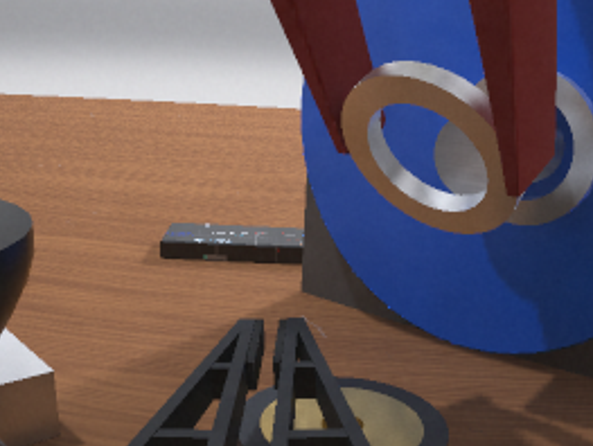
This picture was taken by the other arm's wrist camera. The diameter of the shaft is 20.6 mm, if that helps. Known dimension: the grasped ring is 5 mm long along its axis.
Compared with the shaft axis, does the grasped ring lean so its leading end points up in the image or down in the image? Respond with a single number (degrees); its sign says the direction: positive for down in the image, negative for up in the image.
-32
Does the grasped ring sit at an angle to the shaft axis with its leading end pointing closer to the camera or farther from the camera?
closer
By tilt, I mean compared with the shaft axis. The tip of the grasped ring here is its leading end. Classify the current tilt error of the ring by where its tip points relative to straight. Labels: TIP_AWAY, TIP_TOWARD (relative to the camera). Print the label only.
TIP_TOWARD
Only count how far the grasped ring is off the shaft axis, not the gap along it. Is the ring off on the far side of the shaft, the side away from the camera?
Yes
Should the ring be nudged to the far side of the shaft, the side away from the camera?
No
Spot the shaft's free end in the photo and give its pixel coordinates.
(472, 156)
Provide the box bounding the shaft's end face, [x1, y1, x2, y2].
[434, 112, 512, 200]
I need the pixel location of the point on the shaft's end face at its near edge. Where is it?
(511, 149)
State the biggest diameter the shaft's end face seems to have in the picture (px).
88
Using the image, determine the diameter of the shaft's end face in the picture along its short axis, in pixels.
78
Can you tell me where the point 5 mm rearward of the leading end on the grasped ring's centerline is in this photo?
(426, 158)
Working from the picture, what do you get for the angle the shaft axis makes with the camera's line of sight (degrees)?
27
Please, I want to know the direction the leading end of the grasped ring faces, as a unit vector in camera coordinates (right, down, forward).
[0.56, -0.62, 0.55]
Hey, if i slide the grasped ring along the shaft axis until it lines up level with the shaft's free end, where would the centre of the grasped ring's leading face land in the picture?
(462, 140)
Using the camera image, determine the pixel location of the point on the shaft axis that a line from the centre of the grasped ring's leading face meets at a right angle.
(447, 161)
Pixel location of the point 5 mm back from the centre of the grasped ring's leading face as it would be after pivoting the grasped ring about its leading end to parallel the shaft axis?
(426, 146)
